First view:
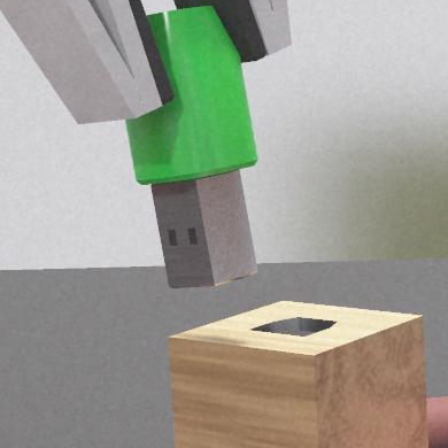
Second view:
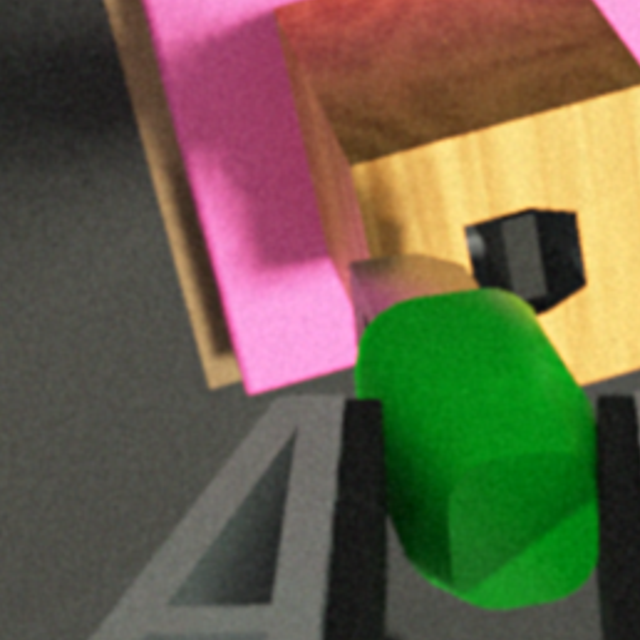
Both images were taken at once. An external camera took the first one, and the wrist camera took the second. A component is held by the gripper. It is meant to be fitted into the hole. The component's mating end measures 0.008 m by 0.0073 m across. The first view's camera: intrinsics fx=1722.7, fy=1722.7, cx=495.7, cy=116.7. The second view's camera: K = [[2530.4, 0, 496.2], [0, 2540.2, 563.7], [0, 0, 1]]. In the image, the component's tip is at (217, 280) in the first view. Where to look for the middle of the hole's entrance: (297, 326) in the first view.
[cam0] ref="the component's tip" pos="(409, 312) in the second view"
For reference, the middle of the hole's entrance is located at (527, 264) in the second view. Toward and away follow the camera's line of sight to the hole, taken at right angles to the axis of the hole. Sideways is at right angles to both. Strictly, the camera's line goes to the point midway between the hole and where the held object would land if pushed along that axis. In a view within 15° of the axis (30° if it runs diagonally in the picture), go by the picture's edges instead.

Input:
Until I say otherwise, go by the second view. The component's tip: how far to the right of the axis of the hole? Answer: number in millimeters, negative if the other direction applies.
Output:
-8
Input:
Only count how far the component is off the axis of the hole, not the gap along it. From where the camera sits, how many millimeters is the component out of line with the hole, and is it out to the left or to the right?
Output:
8 mm, to the left
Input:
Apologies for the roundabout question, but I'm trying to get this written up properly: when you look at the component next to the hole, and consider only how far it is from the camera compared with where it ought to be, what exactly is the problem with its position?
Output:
It's too close to the camera
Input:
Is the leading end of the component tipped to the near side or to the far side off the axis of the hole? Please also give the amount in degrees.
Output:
8° to the far side
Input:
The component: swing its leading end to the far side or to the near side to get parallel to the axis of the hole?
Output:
Near side
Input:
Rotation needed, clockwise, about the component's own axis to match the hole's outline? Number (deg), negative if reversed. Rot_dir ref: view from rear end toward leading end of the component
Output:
-8
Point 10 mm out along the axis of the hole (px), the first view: (292, 240)
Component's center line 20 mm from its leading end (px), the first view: (185, 104)
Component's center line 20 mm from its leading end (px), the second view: (480, 447)
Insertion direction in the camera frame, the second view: [-0.27, -0.58, 0.77]
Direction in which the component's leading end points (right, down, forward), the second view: [-0.23, -0.46, 0.86]
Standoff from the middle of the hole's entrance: 7 mm
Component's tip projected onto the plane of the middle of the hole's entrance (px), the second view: (383, 258)
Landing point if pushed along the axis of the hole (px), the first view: (220, 341)
